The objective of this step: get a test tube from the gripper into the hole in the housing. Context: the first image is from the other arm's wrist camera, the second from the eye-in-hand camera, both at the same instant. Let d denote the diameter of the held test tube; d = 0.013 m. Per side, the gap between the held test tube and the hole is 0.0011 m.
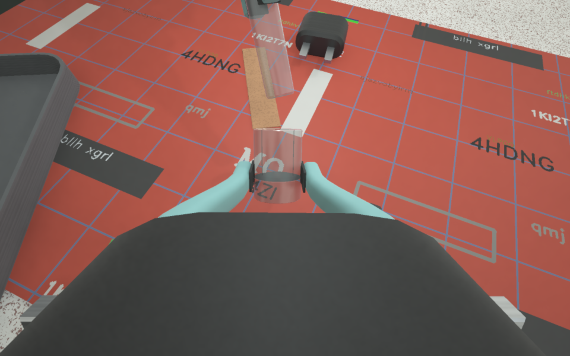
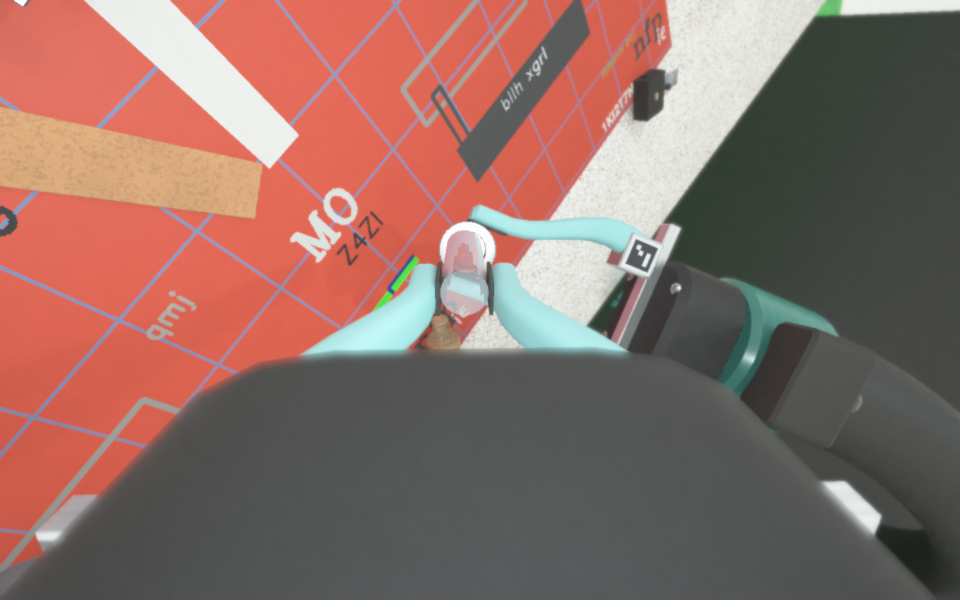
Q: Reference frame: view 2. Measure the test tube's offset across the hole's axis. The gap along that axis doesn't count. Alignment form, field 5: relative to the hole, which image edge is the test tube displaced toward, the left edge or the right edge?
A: Left edge

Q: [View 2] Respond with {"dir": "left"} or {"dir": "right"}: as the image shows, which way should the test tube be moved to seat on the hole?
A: {"dir": "right"}

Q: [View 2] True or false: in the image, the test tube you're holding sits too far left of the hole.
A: True

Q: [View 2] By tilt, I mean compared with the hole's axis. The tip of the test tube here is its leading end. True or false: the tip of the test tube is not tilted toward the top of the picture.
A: False

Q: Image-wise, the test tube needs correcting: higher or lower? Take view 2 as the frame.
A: Lower
